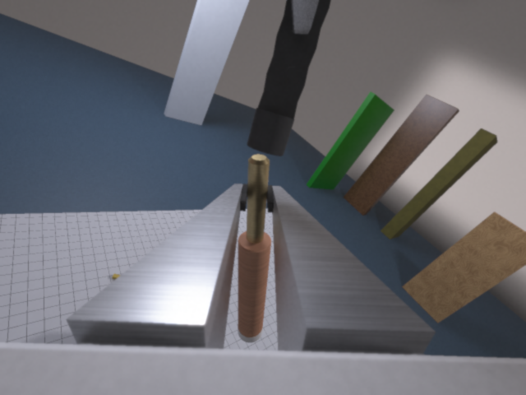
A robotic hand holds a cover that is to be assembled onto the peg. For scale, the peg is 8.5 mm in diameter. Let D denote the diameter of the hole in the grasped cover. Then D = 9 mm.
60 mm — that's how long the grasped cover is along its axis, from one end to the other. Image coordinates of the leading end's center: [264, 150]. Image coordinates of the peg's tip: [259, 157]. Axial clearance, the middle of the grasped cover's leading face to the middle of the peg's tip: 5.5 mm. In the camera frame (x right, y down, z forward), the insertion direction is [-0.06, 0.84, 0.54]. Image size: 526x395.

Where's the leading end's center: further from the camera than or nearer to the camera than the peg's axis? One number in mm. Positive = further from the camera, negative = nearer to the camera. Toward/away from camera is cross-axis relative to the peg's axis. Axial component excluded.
-6.4

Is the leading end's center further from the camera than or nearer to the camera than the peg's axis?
nearer

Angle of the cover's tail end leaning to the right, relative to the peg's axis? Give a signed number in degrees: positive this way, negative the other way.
13

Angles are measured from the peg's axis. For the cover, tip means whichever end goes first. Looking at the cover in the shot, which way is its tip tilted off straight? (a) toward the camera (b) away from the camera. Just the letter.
a

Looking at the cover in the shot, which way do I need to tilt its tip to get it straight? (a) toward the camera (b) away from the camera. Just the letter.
b

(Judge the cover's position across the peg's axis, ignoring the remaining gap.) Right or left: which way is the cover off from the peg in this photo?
It's off to the right.
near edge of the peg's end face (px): [258, 160]
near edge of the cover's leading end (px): [266, 153]
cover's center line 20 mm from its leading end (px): [282, 91]
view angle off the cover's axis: 82°
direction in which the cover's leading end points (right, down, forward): [-0.28, 0.91, 0.32]
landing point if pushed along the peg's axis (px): [264, 164]
